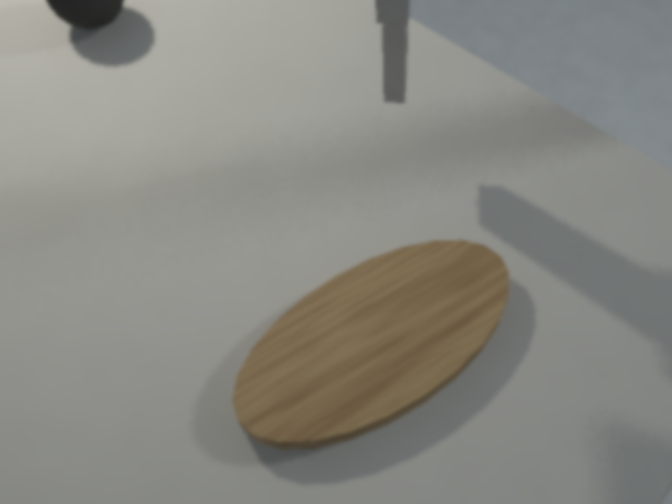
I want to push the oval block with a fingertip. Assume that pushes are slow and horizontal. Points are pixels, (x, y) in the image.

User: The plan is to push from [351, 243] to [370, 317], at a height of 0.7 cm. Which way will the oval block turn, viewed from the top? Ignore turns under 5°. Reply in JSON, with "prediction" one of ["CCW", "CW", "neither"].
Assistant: {"prediction": "neither"}
